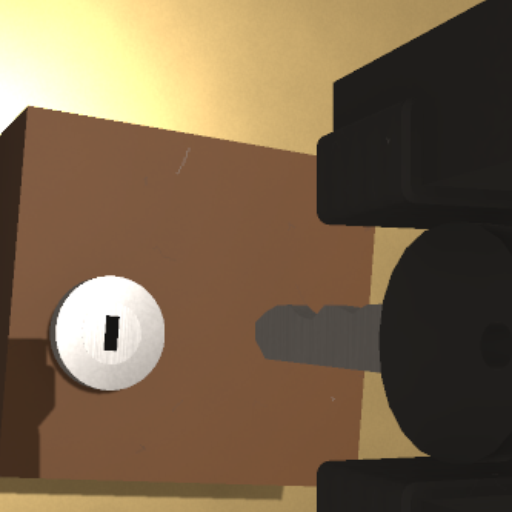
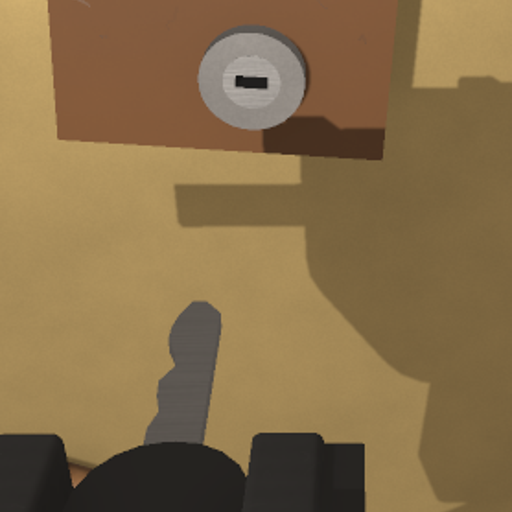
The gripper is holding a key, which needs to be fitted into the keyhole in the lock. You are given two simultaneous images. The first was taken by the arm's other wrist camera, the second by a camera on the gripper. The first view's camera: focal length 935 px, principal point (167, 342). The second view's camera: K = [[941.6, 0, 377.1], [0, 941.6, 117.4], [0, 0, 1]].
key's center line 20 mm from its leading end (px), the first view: (346, 335)
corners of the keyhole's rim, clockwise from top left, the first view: (106, 315), (119, 316), (116, 351), (103, 350)
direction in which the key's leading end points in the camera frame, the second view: [-0.05, -0.44, 0.90]
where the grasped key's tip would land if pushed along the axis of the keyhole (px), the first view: (95, 332)
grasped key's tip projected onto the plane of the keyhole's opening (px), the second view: (251, 96)
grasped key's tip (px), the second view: (200, 308)
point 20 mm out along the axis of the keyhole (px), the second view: (241, 122)
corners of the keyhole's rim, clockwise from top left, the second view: (235, 75), (268, 77), (267, 89), (235, 87)
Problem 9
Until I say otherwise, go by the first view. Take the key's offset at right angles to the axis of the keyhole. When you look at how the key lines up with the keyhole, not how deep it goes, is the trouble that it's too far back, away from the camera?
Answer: No
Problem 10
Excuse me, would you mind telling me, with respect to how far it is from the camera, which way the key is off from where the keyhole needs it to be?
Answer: Too near the camera
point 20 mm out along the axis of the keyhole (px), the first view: (143, 333)
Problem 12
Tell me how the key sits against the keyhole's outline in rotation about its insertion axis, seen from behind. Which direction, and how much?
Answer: Counterclockwise, 5 degrees
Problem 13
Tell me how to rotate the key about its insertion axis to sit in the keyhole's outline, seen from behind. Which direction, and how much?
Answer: Clockwise, 5 degrees
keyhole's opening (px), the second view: (251, 82)
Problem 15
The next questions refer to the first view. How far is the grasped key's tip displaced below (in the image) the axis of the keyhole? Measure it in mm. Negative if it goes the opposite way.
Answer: -0.3
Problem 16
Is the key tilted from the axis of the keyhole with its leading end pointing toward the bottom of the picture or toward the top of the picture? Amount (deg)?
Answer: 2 degrees up
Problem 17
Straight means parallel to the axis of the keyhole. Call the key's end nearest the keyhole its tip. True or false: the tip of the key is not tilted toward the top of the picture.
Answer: False
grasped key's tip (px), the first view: (264, 330)
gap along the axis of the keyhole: 76.6 mm
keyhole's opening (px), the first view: (111, 333)
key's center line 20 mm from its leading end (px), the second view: (181, 401)
